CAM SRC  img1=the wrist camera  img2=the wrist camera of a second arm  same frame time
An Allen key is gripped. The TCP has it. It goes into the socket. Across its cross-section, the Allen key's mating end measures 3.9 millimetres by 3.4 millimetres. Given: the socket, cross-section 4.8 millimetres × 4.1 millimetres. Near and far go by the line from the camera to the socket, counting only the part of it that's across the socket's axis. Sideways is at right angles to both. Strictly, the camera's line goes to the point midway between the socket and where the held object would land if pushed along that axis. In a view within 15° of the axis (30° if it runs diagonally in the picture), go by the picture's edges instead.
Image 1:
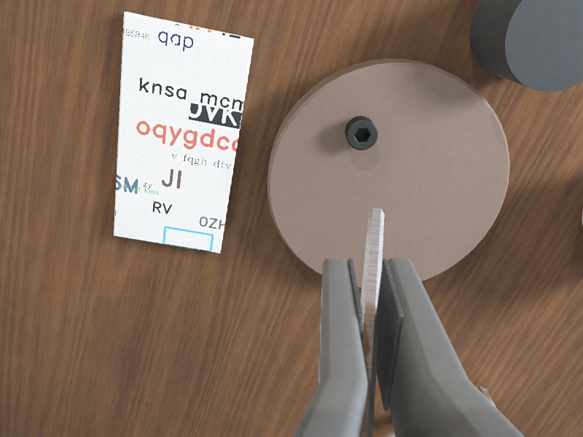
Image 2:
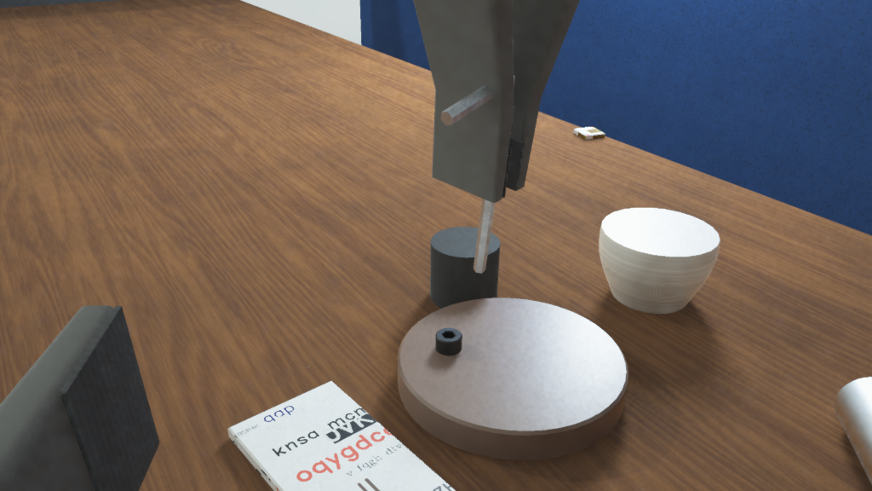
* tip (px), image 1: [376, 213]
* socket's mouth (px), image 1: [362, 135]
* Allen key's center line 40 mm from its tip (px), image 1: [367, 338]
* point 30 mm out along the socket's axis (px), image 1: [381, 168]
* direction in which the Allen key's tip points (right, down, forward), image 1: [0.18, -0.60, 0.78]
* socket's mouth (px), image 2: [448, 334]
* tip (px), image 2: [479, 269]
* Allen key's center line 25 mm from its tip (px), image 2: [487, 211]
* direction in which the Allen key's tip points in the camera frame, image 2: [-0.05, 0.73, 0.69]
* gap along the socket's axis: 30 mm
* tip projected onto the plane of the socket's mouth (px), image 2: [475, 347]
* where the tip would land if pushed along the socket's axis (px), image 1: [359, 172]
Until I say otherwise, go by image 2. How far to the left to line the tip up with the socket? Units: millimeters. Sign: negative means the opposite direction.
10
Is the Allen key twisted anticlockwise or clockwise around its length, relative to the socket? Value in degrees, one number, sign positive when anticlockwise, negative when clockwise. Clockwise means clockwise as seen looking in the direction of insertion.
-3
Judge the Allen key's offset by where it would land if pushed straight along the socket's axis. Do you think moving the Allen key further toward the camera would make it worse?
Yes
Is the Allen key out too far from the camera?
No
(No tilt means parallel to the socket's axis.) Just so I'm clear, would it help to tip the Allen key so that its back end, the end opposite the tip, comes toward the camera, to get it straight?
No
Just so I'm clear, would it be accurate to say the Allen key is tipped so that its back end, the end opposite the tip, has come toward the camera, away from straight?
Yes
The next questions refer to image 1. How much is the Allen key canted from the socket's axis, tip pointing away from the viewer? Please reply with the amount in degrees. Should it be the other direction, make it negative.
-6
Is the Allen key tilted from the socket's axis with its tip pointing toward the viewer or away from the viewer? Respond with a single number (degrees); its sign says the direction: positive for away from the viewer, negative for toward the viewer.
-6
